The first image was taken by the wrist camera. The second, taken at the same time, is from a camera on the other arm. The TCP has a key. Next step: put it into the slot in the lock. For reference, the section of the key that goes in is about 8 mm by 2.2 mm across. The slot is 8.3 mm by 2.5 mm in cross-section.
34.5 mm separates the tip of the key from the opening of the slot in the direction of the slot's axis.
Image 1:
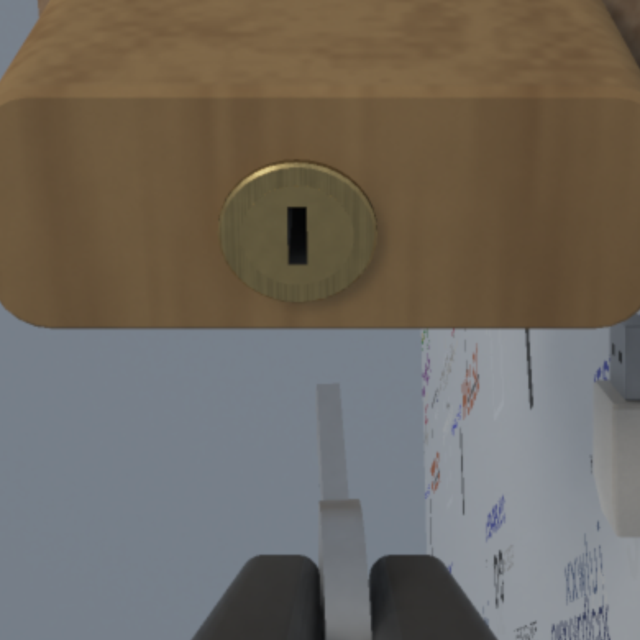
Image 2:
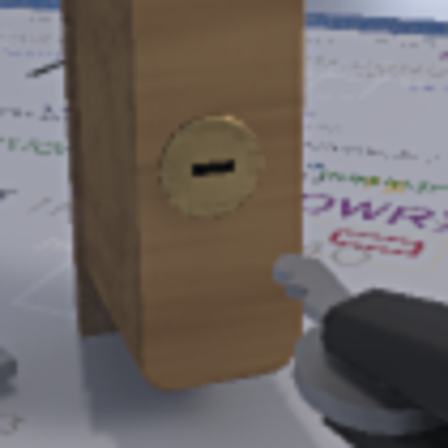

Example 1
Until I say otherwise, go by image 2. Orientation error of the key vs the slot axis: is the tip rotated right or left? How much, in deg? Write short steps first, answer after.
Tip at (288, 260)
30 mm back along its center line: (375, 363)
If it were straight, that would be at (378, 352)
The difference has a component of 2.3 px left
At about 7.1 px/mm, that's 2.3 / 7.1 = 0.3 mm
Its rear end leans asin(0.3 / 30) = 1° that way, so its tip points right
So: right, 1°
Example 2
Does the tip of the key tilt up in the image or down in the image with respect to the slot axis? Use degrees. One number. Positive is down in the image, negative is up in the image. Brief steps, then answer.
Tip at (288, 260)
30 mm back along its center line: (375, 363)
If it were straight, that would be at (378, 352)
The difference has a component of 11.3 px down in the image
At about 7.1 px/mm, that's 11.3 / 7.1 = 1.6 mm
Its rear end leans asin(1.6 / 30) = 3° that way, so its tip points up in the image
So: -3
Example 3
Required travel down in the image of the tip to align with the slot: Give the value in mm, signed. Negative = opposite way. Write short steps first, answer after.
Tip at (288, 260), slot at (212, 168)
Gap along the axis ≈ 34.5 mm
Pushed straight in, it lands at (217, 188)
Its miss has a component of 21.0 px down in the image
Scale that way ≈ 5.12 px/mm
Offset = 21.0 / 5.12 = 4.1 mm
So: -4.1
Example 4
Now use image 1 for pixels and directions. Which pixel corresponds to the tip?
(327, 398)
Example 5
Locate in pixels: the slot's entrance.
(297, 236)
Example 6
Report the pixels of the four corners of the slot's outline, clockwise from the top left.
(286, 206), (306, 206), (307, 265), (287, 265)
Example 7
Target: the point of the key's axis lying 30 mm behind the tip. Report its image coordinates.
(342, 633)
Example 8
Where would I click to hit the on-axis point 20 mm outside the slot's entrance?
(291, 325)
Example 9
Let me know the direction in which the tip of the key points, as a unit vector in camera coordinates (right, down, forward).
[-0.05, -0.40, 0.92]
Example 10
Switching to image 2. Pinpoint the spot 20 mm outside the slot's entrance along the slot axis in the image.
(250, 205)
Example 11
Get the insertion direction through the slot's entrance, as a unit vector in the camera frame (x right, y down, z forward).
[-0.27, -0.23, 0.93]
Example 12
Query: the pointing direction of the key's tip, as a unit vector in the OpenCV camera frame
[-0.26, -0.29, 0.92]
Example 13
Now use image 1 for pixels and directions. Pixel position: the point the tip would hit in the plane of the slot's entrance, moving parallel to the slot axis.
(330, 229)
